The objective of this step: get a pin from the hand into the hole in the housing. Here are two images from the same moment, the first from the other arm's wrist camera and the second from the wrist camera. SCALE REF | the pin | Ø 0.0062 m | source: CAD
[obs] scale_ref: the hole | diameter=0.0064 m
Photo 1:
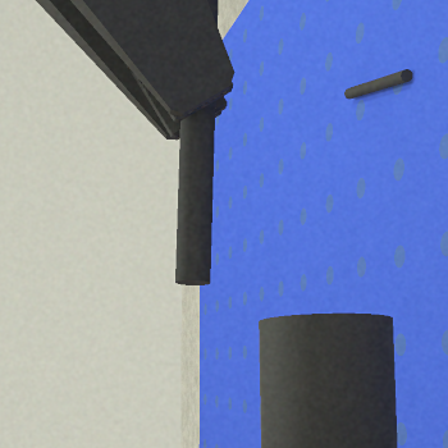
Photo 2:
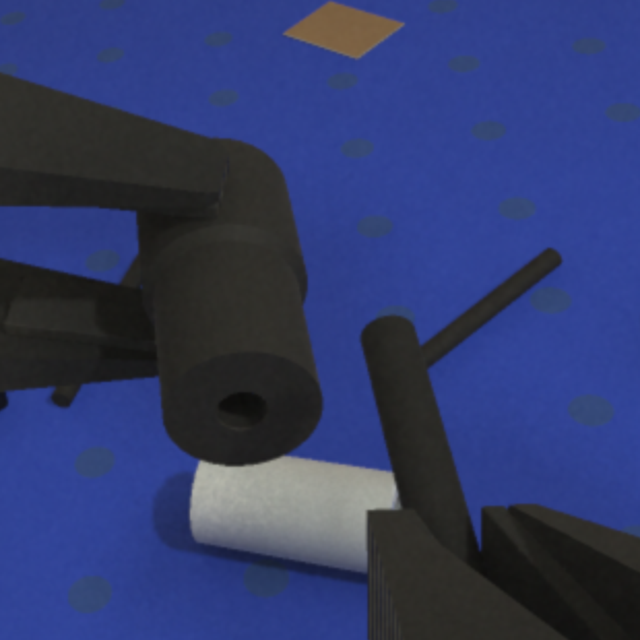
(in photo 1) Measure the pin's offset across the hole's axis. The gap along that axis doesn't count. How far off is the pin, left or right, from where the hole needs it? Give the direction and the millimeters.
21.4 mm left
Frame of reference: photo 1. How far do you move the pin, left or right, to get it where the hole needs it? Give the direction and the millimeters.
21.4 mm right
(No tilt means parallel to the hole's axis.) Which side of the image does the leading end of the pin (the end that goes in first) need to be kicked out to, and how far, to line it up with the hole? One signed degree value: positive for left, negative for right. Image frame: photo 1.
-2°
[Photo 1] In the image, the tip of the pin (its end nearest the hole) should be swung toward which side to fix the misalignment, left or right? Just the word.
right
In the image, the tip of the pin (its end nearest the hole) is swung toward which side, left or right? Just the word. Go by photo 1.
left
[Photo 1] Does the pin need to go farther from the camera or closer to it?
Closer to the camera, by 11.5 mm.
